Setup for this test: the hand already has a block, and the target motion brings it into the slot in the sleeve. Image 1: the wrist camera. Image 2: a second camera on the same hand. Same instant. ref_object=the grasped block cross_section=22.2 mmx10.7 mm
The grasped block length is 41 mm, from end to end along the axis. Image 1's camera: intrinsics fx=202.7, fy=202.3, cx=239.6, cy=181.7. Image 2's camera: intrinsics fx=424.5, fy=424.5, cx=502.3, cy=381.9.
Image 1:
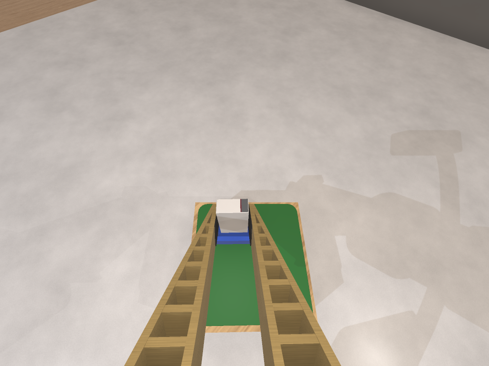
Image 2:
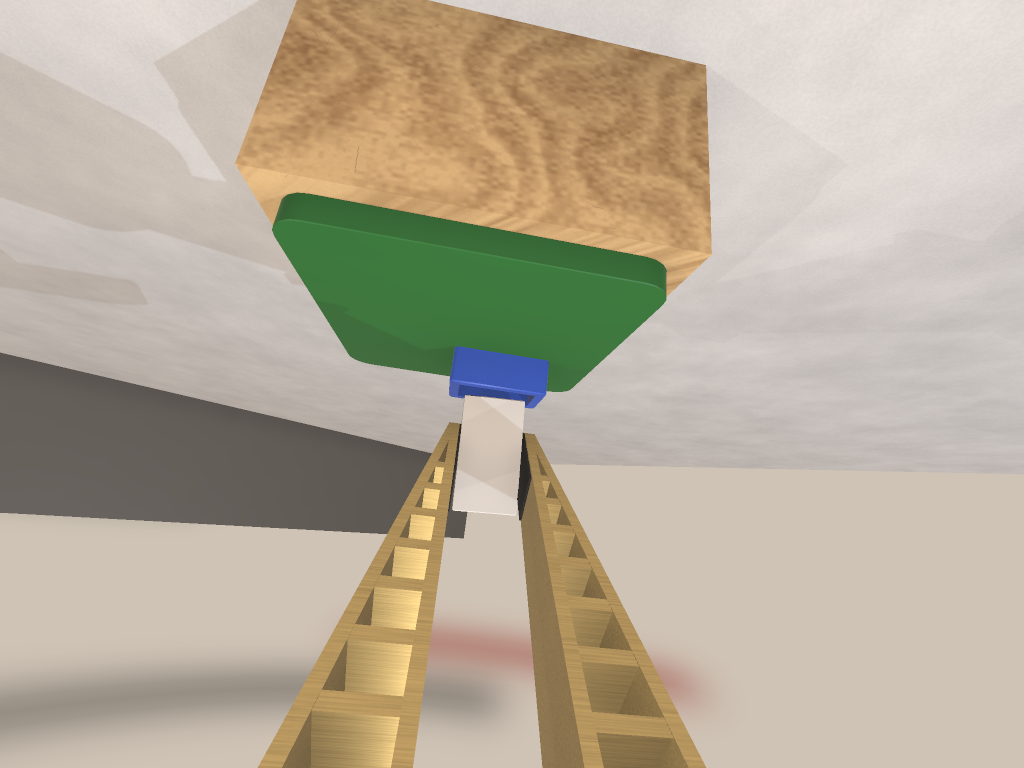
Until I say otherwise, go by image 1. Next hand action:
Tilt the block's rear end 2° right and 4° towards the camera, pivoting on its tip. Then slide it straight in.
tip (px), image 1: (234, 226)
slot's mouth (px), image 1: (234, 226)
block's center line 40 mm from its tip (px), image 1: (232, 205)
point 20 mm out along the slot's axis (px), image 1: (234, 219)
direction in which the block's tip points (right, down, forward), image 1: [0.01, 0.54, 0.84]
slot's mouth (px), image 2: (494, 395)
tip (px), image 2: (493, 400)
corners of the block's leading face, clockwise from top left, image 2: (465, 394), (525, 400), (520, 405), (464, 399)
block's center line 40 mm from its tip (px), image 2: (483, 510)
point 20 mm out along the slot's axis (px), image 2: (488, 448)
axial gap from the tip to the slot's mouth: 1.8 mm
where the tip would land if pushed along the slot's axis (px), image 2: (494, 395)
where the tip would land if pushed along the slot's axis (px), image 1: (234, 227)
